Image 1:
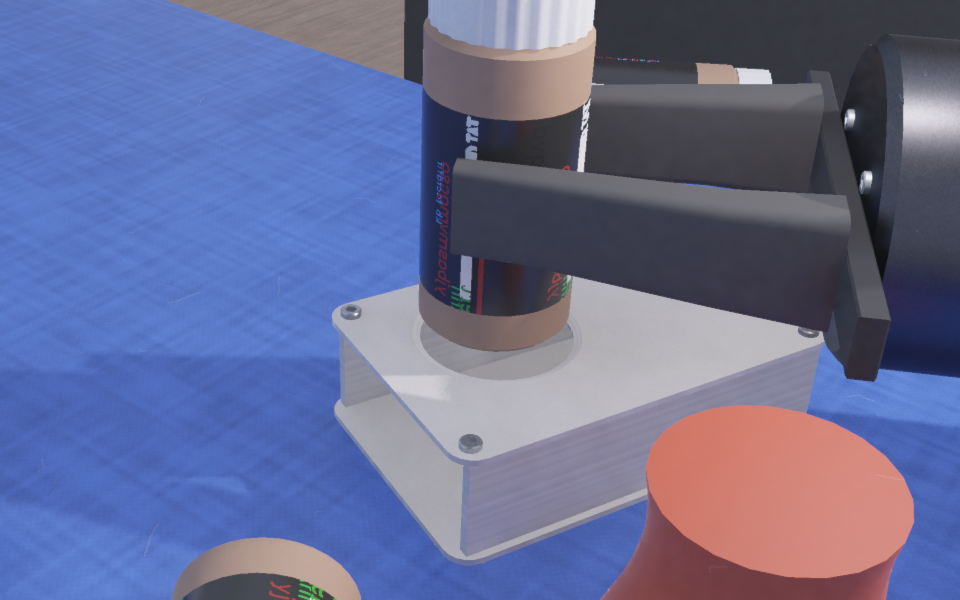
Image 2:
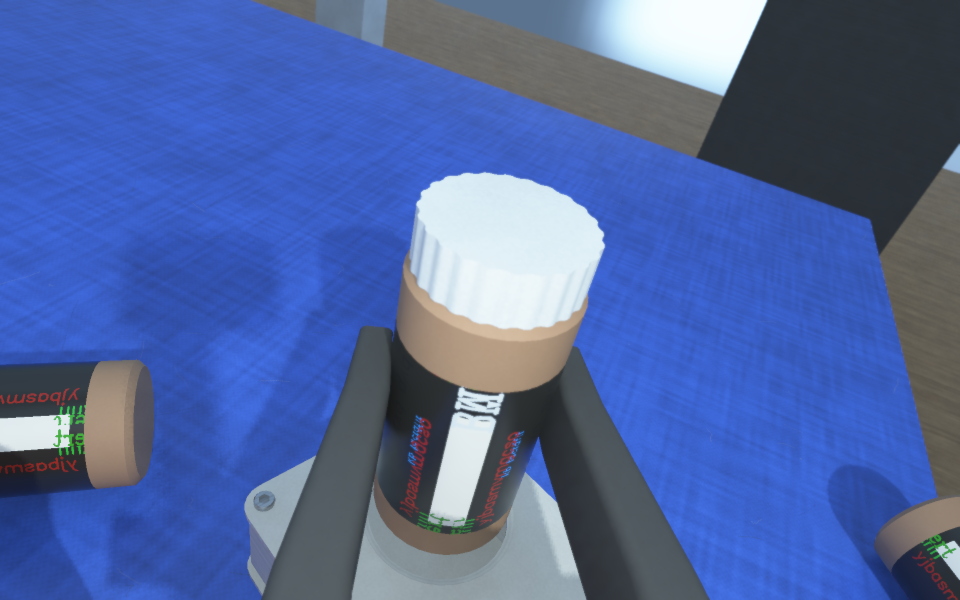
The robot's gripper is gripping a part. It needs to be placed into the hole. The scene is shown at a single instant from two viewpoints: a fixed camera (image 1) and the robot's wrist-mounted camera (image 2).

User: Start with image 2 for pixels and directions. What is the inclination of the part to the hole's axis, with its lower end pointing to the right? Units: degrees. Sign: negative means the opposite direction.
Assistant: 0.8
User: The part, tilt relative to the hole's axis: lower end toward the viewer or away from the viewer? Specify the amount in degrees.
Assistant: Away, 0.6°
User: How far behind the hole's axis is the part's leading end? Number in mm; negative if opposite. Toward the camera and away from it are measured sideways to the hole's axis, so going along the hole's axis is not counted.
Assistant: 1.1
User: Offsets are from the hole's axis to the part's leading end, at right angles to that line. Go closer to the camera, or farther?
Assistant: Closer.
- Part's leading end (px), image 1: (493, 313)
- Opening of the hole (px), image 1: (497, 332)
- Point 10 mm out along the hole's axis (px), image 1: (499, 299)
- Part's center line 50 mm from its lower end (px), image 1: (503, 134)
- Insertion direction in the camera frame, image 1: [-0.04, 0.85, 0.53]
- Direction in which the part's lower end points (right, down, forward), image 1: [-0.04, 0.84, 0.54]
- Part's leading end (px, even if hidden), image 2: (442, 493)
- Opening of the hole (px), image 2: (439, 509)
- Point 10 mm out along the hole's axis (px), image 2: (445, 488)
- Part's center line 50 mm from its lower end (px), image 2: (474, 367)
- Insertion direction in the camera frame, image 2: [-0.20, 0.78, 0.60]
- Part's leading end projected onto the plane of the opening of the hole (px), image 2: (438, 505)
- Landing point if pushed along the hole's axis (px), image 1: (492, 332)
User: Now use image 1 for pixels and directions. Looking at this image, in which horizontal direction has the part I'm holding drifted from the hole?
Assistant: To the left.
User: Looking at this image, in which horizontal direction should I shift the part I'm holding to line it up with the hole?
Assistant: To the right.
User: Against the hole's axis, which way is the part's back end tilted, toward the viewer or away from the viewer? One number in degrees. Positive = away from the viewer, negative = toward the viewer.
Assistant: -1.0
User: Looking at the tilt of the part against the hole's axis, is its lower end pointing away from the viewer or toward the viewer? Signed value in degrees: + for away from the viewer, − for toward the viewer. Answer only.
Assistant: 1.0
